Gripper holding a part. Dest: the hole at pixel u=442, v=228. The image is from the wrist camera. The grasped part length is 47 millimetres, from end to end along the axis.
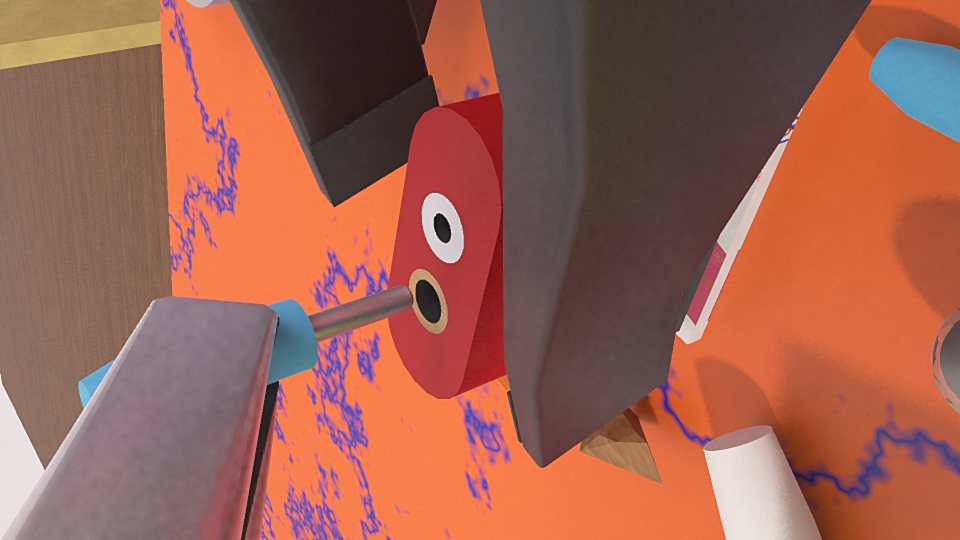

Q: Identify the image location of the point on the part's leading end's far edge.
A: x=404, y=297
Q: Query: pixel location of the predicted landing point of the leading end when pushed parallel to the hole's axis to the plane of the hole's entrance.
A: x=436, y=286
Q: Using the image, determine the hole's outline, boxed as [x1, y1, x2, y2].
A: [433, 213, 451, 243]
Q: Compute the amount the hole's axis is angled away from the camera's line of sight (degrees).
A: 58.7
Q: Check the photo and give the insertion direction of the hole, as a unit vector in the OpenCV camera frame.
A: [0.80, -0.28, 0.53]
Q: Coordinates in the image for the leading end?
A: x=408, y=296
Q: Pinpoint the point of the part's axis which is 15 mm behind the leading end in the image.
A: x=318, y=327
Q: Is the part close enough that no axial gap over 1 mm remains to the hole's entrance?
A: no
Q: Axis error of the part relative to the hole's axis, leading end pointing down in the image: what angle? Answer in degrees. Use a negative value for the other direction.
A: 0.0
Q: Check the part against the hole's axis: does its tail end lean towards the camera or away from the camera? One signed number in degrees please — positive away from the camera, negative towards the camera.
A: 0.0
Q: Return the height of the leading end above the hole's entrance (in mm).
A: 5
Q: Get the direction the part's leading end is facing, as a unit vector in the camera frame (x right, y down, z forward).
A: [0.80, -0.28, 0.53]
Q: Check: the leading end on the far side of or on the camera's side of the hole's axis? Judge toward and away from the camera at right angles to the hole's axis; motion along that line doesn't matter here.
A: far side
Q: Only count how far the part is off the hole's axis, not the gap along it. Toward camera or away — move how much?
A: 7 mm toward the camera.
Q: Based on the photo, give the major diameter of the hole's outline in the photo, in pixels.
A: 31
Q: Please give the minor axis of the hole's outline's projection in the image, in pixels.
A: 16
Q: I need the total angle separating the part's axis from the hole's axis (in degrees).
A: 0.0
